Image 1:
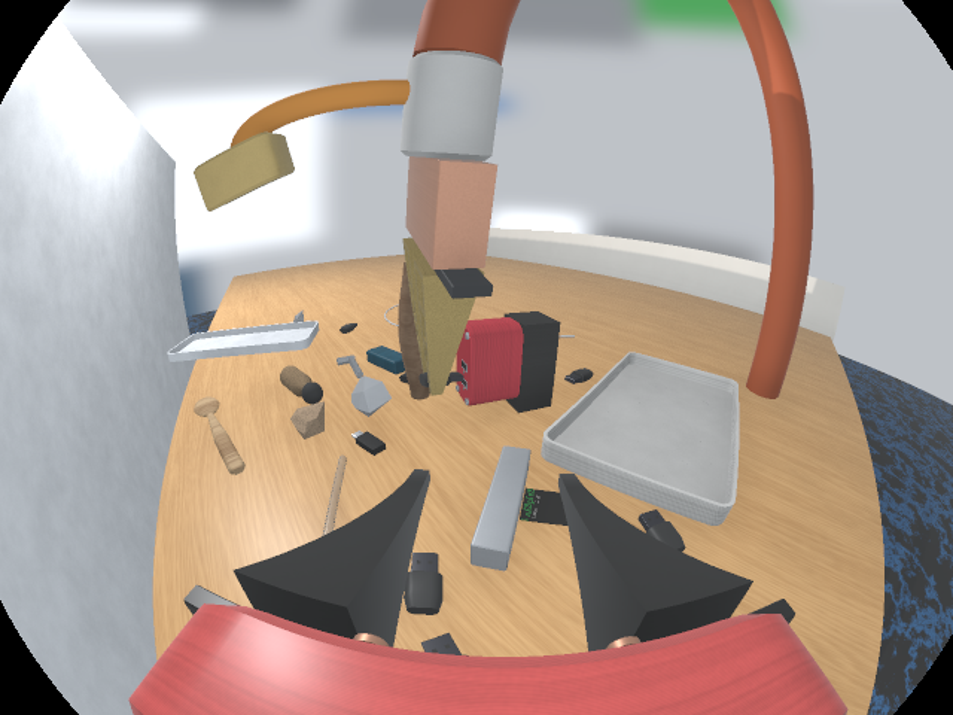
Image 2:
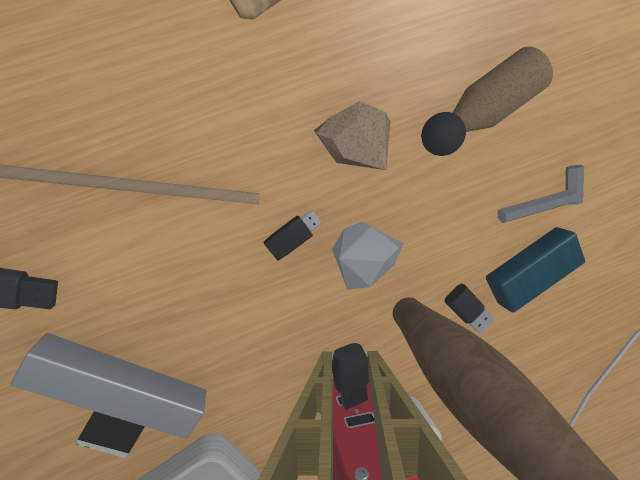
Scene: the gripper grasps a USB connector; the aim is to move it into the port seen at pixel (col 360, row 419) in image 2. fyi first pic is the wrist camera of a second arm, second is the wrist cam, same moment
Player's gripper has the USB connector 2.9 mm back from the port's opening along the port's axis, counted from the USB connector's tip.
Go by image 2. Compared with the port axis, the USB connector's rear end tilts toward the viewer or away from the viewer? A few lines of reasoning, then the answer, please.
If it were straight, the USB connector would be seen about 49° from end-on
It's seen about 42° from end-on
Its rear end leans 49 - 42 = 7° toward the viewer, so its tip points away from the viewer
Answer: toward
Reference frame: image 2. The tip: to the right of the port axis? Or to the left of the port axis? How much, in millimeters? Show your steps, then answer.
Tip at (354, 402), port at (360, 419)
Gap along the axis ≈ 2.9 mm
Pushed straight in, it lands at (355, 407)
Its miss has a component of 5.1 px to the left
Scale that way ≈ 2.16 px/mm
Offset = 5.1 / 2.16 = 2.4 mm
Answer: 2.4 mm left
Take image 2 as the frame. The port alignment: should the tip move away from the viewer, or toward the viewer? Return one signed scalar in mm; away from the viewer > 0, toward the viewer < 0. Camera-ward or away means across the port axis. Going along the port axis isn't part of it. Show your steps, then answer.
Image 2: tip at (354, 402), port at (360, 419)
Image 1: tip at (460, 376), port at (464, 365)
Let g be the gap along the axis, d the offset away from image 2's camera, and s the offset to the right in image 2
s ≈ -2.3 mm
In image 2 it looks 7.4 mm out along the axis: 0.72 g + 0.69 d + 0.01 s = 7.4
In image 1 it looks 7.3 mm across the axis (down is positive): 0.73 d - 0.68 s = 7.3
Solving: g = 2.8 mm, d = 7.9 mm
Answer: -7.9
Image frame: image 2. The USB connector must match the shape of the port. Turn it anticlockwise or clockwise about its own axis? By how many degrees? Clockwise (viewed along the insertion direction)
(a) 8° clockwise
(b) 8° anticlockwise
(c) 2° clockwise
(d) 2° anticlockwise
a
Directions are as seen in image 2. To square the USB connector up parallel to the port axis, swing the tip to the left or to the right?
left
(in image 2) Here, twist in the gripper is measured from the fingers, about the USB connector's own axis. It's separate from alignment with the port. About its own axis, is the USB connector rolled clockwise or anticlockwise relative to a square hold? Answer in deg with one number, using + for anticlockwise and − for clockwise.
23
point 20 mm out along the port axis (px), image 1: (438, 369)
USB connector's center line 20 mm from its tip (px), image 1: (436, 378)
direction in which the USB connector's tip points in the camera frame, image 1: [0.87, -0.07, 0.50]
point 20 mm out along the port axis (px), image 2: (359, 382)
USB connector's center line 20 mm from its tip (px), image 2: (350, 369)
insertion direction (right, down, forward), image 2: [0.04, 0.96, 0.29]
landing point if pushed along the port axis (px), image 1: (464, 375)
